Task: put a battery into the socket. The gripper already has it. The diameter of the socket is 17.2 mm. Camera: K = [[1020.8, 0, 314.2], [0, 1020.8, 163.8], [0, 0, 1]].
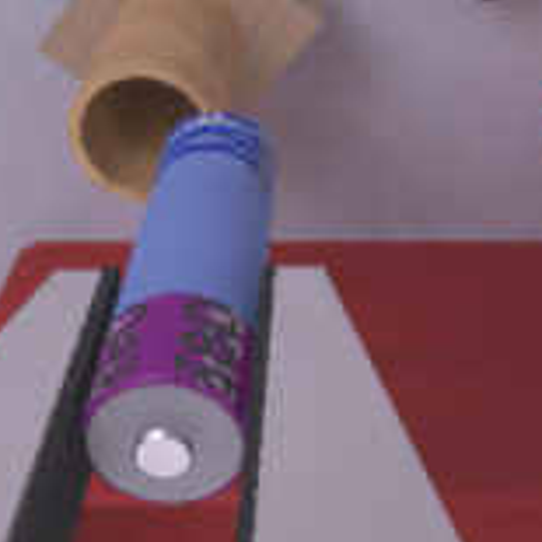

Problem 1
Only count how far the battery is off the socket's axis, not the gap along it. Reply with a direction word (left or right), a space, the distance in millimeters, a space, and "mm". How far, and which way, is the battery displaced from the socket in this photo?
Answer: right 10.3 mm

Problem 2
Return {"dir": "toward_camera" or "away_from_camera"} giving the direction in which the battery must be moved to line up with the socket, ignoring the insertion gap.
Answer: {"dir": "away_from_camera"}

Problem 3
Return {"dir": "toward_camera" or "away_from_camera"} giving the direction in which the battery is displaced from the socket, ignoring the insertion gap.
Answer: {"dir": "toward_camera"}

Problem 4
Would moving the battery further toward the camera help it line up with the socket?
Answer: No
